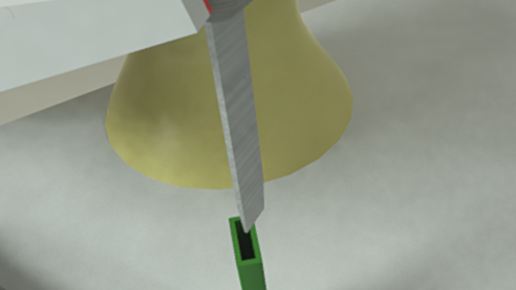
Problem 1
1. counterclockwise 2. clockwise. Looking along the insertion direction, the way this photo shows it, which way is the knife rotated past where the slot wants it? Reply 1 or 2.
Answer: 2
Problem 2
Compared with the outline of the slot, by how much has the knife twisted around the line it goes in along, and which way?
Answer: Clockwise, 35.0°.
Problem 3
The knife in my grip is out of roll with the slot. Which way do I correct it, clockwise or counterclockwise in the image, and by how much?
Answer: Counterclockwise, by 35.0°.
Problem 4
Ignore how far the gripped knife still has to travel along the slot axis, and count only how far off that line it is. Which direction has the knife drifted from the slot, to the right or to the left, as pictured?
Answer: It has drifted to the right.
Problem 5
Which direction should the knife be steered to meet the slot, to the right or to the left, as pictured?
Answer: It should be steered to the left.
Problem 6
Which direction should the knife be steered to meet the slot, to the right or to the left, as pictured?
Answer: It should be steered to the left.
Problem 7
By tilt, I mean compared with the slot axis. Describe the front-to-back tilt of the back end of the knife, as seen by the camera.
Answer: Leaning away from the camera
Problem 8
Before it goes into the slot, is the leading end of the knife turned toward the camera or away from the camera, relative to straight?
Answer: toward
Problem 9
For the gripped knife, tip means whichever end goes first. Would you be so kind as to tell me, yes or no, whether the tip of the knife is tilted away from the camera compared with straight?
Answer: No
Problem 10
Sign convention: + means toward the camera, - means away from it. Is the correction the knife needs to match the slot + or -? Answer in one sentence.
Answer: The correction is +.
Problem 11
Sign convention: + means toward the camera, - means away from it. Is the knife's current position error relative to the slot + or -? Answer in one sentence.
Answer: The error is -.
